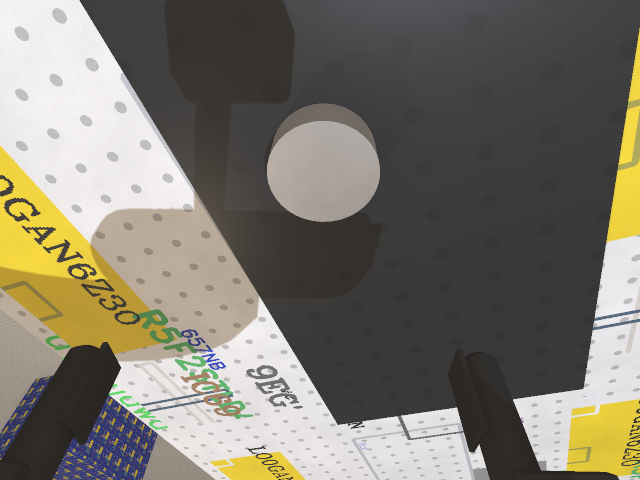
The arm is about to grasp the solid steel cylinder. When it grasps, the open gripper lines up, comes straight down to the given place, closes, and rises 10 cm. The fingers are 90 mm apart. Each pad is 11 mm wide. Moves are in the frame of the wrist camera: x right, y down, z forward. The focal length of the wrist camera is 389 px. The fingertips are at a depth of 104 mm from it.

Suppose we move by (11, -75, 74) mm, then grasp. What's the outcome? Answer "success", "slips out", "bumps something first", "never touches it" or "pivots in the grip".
success
